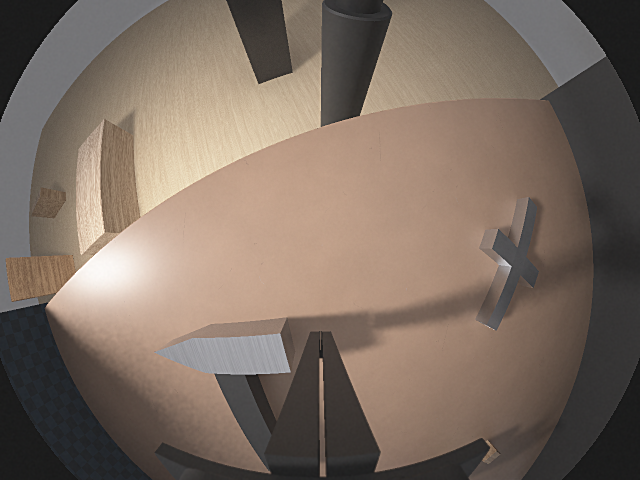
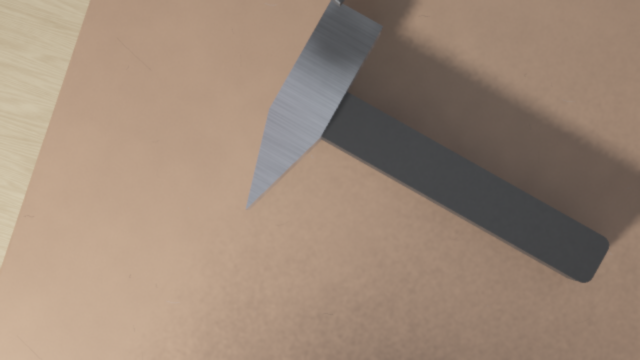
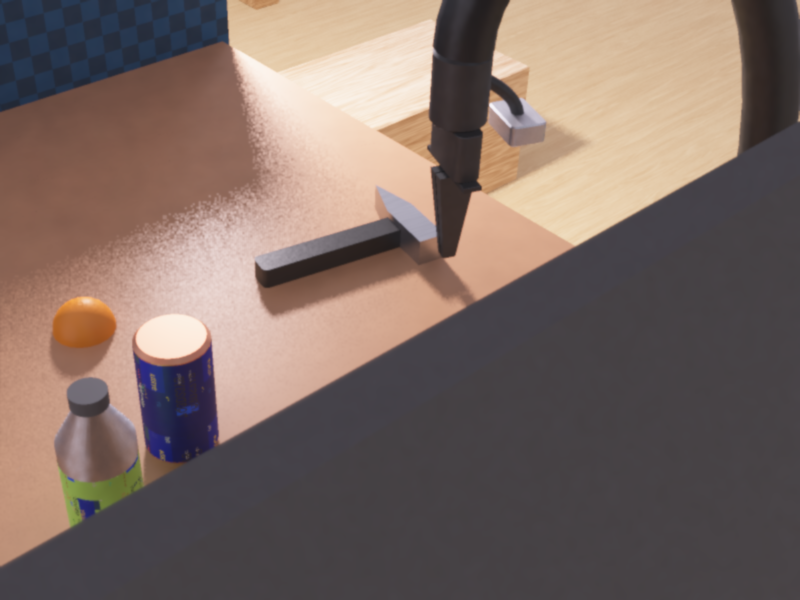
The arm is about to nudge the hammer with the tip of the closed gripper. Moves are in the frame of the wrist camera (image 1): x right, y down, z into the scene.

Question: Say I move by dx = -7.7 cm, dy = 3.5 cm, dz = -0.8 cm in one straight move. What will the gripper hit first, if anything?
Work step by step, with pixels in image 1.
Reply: Path of the gripper's tip: [320, 339] to [221, 375]
Height above the table: 2.3 cm to 3.1 cm
After 1.8 cm, a finger hits the hammer at [287, 363].
Answer: The hammer

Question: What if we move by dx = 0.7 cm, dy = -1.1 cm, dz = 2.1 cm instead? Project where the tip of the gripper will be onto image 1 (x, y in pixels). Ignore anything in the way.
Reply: [329, 315]

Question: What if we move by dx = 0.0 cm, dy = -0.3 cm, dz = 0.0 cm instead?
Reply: [320, 335]

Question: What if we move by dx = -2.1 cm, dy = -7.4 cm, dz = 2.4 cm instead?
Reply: [292, 234]
